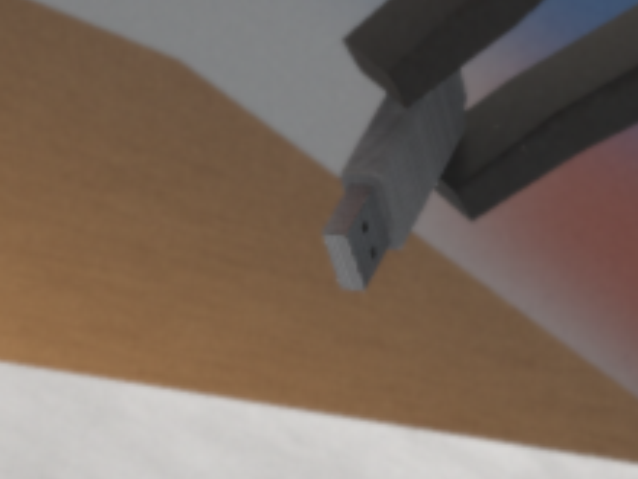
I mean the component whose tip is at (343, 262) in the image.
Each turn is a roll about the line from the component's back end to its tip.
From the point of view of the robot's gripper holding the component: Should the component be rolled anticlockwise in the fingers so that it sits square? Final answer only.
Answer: No
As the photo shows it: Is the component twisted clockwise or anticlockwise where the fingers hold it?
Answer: Clockwise
